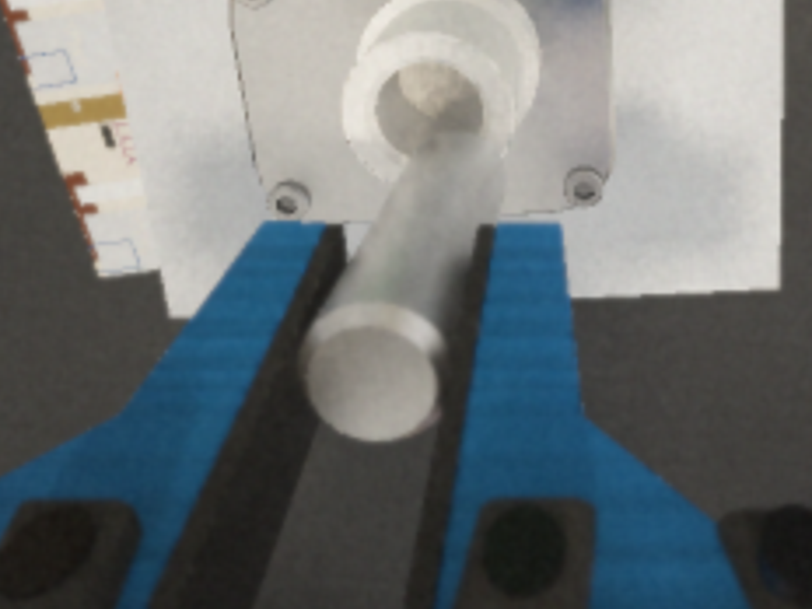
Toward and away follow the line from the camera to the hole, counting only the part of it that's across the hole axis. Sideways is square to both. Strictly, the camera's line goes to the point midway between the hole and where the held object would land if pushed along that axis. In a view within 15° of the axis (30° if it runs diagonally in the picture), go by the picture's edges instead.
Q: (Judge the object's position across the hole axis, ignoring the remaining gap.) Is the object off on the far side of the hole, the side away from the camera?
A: Yes
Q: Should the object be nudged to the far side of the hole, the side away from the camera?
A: No
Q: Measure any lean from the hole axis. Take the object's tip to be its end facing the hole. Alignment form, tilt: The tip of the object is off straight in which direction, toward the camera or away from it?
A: The tip is off straight by 3° away from the camera.
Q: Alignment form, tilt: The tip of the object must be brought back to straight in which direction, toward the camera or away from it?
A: The tip must be brought back 3° toward the camera.
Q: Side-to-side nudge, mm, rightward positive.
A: -6.1 mm
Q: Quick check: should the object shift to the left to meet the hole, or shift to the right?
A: It should shift to the left.
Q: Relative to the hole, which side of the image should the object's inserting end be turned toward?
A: Left
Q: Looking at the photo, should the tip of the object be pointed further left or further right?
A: It should be pointed further left.
